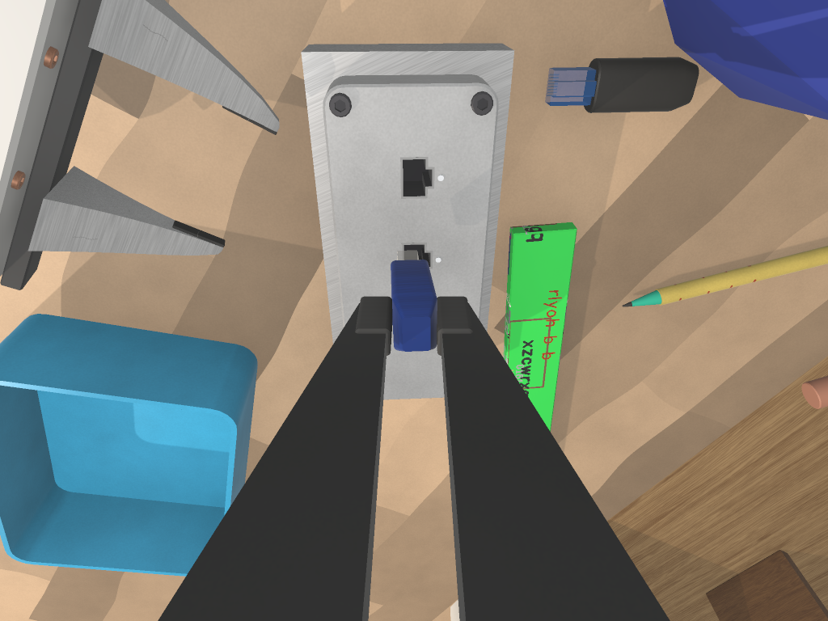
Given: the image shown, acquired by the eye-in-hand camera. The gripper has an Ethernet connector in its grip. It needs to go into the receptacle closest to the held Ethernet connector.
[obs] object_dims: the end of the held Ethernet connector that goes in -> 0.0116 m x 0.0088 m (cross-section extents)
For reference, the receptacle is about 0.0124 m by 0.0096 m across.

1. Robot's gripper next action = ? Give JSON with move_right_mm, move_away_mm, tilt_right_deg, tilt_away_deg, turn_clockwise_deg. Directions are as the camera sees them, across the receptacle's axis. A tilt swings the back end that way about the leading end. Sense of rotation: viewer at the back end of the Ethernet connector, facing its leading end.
{"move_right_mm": 2.6, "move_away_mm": 4.4, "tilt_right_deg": -1, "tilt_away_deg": 9, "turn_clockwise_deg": 0}

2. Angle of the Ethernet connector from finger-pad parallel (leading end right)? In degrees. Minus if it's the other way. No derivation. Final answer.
-3

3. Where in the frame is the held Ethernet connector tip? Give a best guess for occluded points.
(407, 266)

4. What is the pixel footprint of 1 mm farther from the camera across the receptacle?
2.5

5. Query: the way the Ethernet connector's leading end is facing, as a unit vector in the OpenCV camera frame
[-0.06, -0.42, 0.91]

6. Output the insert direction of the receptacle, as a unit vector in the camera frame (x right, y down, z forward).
[-0.05, -0.55, 0.83]

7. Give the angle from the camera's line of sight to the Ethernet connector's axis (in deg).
20°

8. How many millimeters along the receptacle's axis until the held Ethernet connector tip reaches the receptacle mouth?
12.4 mm

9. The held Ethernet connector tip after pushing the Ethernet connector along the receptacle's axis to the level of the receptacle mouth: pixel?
(405, 250)

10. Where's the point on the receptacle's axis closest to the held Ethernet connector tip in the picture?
(416, 277)

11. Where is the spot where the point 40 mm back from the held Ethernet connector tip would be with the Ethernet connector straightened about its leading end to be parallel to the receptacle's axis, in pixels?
(413, 337)
